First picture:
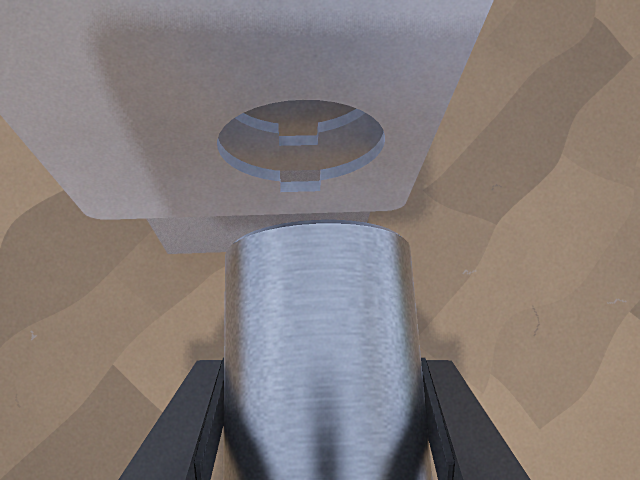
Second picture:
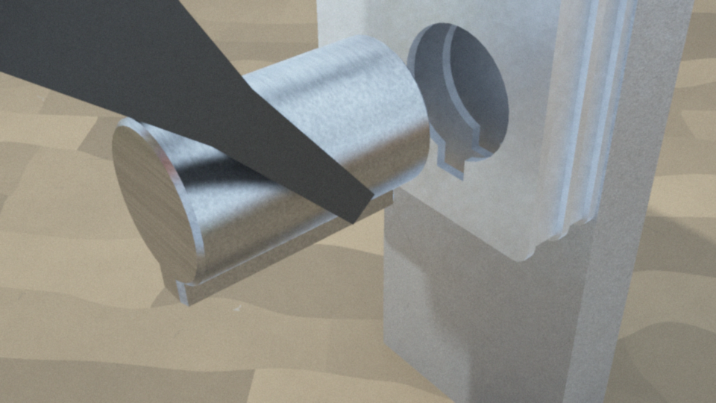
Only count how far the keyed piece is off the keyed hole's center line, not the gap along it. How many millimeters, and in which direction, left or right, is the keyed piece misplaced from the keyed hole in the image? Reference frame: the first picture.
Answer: 2 mm, right
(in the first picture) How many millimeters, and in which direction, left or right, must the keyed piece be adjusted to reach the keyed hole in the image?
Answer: 2 mm, left
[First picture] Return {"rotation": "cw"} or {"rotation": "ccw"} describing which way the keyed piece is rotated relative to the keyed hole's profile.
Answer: {"rotation": "ccw"}
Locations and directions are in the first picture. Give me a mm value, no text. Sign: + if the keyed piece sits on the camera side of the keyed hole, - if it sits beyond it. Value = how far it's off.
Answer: 6
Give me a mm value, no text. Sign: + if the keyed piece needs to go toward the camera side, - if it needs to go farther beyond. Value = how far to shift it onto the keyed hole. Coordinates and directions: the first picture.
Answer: -6
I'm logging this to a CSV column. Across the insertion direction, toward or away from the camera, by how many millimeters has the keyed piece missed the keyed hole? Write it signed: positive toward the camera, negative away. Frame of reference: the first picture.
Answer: 6
